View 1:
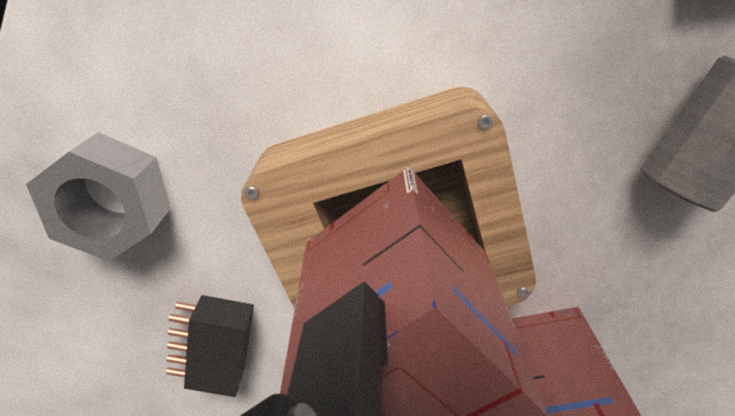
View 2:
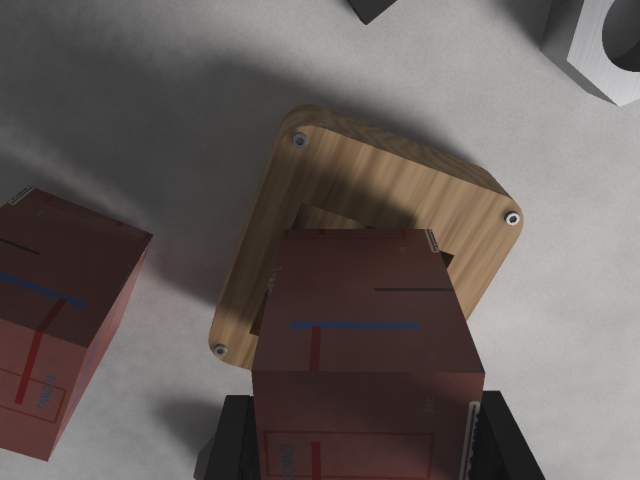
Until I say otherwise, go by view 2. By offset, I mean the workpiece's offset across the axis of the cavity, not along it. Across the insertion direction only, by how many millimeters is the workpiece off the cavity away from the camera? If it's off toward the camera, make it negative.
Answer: -2.4 mm
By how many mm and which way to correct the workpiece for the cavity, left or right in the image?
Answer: 2.5 mm left
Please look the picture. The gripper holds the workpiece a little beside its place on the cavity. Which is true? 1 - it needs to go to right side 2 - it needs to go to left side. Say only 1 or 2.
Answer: 2
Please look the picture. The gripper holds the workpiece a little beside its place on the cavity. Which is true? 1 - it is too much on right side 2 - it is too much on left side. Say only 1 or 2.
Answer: 1
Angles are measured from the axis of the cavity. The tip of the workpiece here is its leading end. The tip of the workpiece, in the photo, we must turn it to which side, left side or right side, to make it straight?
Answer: left
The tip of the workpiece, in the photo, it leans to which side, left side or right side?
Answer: right
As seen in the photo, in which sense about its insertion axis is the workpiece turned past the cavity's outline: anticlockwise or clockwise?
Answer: anticlockwise
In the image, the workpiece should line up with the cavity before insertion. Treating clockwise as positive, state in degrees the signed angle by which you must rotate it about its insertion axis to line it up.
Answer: +22°
